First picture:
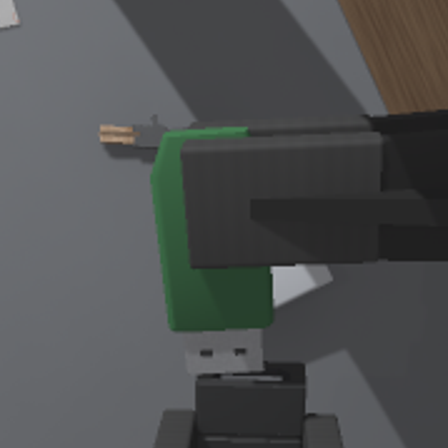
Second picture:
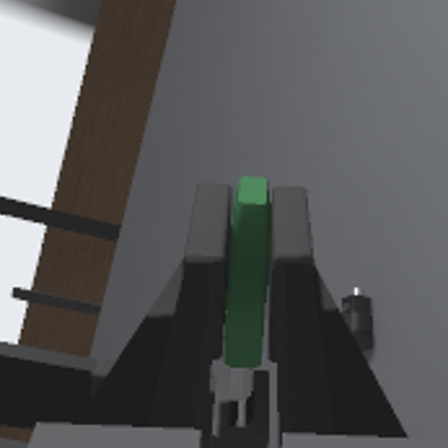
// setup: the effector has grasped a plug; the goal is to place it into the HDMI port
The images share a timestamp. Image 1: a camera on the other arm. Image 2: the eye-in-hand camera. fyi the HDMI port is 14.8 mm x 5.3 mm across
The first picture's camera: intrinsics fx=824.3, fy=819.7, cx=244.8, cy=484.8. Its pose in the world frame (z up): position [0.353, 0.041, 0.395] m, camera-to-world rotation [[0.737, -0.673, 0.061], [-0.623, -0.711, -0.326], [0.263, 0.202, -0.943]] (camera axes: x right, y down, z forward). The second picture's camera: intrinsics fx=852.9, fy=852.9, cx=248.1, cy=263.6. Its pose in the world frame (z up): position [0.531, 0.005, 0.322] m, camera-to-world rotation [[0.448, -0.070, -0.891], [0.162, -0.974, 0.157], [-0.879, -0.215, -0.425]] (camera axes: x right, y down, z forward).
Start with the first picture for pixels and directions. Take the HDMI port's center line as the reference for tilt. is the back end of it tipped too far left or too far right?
left
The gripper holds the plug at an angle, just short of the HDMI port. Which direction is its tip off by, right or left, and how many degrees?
Right, 5.3 degrees
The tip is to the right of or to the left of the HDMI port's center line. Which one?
Left
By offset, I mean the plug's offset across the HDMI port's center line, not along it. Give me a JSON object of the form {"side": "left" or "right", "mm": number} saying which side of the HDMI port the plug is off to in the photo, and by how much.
{"side": "left", "mm": 4.8}
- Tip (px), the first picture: (226, 368)
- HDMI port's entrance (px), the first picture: (251, 373)
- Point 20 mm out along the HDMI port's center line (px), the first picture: (254, 270)
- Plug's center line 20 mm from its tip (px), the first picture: (216, 263)
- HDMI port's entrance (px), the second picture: (242, 401)
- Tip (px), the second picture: (240, 381)
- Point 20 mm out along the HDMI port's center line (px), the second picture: (245, 318)
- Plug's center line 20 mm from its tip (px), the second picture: (246, 294)
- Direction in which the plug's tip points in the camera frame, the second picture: [-0.06, 0.90, 0.44]
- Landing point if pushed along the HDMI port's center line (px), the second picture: (240, 385)
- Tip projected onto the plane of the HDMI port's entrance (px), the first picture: (226, 373)
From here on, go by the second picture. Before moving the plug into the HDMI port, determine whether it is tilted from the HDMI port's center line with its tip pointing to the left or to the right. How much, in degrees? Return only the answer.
1.1° left
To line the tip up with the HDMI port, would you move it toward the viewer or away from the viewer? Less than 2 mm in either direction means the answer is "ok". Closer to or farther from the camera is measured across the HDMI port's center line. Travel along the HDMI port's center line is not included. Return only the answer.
Toward
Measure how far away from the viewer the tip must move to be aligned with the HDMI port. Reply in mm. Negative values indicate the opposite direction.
-4.8
